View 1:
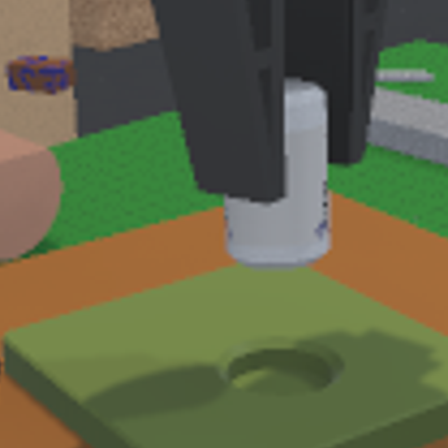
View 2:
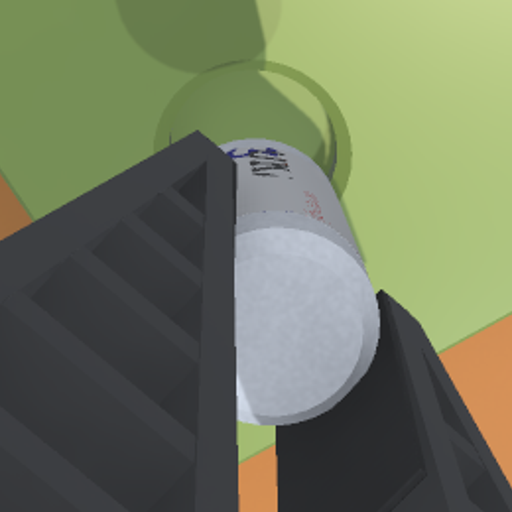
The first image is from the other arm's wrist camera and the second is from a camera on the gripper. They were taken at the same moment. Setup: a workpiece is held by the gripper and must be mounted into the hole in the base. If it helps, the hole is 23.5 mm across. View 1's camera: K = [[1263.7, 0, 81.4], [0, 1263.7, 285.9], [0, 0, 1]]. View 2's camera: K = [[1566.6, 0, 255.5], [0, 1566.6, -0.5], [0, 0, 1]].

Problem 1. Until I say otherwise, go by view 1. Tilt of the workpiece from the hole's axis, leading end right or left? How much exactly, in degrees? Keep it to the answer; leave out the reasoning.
2° right

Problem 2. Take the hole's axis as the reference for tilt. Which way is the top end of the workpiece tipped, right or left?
It's tipped left.

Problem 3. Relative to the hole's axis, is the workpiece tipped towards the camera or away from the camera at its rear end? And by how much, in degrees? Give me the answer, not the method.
5° away
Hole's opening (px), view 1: (279,364)
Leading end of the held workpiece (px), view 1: (278,257)
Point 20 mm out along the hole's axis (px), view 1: (280,280)
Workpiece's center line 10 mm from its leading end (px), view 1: (276,211)
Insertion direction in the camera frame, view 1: [0.06, 0.91, 0.40]
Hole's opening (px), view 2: (252,155)
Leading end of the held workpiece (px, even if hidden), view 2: (251,218)
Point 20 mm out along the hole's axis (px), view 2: (248,206)
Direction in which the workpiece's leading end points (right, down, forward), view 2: [-0.08, -0.19, 0.98]
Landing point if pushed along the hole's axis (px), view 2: (256,152)
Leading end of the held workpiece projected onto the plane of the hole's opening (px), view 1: (277,363)

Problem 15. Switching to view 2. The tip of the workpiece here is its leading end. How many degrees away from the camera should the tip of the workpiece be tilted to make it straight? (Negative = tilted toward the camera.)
-2°

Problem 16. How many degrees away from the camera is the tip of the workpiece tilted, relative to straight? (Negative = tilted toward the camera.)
2°
